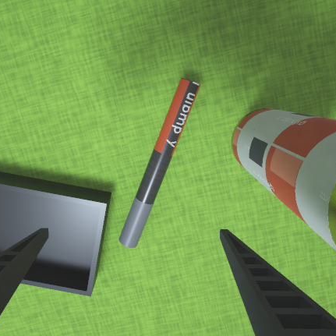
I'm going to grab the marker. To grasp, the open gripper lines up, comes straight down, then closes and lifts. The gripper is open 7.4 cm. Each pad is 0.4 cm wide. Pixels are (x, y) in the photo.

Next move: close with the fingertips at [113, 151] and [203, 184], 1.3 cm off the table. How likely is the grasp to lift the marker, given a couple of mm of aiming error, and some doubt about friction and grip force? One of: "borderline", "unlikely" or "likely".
borderline
